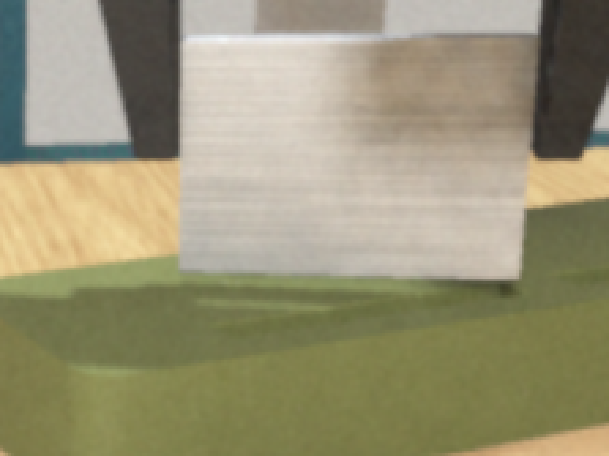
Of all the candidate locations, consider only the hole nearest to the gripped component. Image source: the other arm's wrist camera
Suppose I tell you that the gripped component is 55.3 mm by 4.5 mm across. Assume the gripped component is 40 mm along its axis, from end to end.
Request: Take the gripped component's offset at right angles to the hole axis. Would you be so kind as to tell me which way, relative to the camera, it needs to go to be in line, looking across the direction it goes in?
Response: Toward the camera

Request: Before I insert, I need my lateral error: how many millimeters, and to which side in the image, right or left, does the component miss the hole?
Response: 5 mm, left
